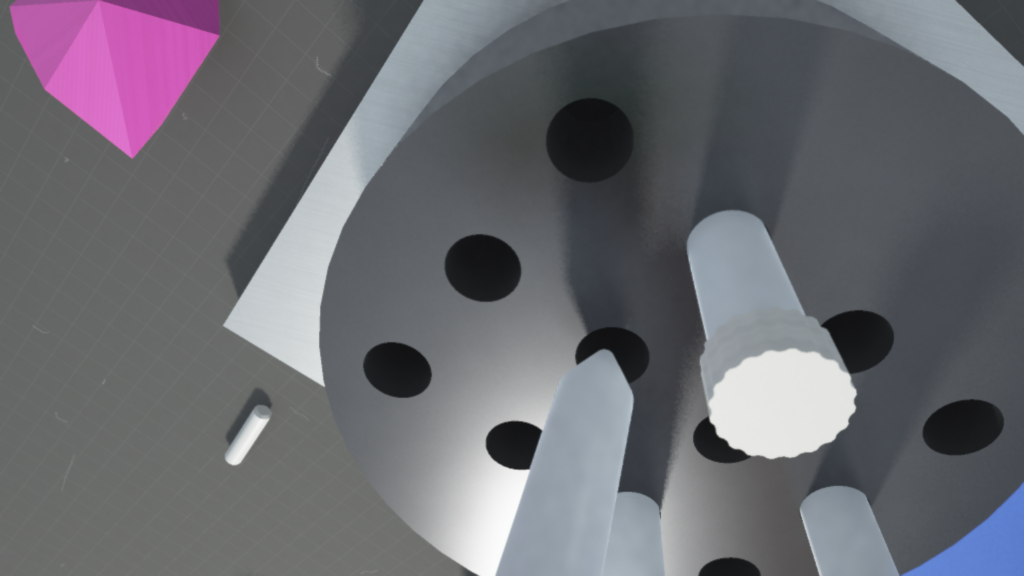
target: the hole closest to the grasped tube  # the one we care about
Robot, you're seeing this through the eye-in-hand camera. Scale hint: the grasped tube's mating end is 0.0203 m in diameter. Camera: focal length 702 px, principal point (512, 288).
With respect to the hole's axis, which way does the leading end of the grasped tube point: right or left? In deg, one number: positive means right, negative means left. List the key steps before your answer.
Leading end at (605, 356)
50 mm back along its center line: (572, 485)
If it were straight, that would be at (606, 489)
The difference has a component of 33.9 px left
At about 4.48 px/mm, that's 33.9 / 4.48 = 7.6 mm
Its rear end leans asin(7.6 / 50) = 9° that way, so its leading end points right
Answer: +9

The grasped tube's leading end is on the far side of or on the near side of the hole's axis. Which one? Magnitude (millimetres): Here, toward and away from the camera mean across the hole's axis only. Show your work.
Leading end at (605, 356), hole at (612, 357)
Gap along the axis ≈ 0.5 mm
Pushed straight in, it lands at (605, 355)
Its miss has a component of 1.8 px to the near side
Scale that way ≈ 2.85 px/mm
Offset = 1.8 / 2.85 = 0.6 mm
Answer: Near side, 0.6 mm
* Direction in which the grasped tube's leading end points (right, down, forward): [0.26, -0.50, 0.83]
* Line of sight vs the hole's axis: 36 deg
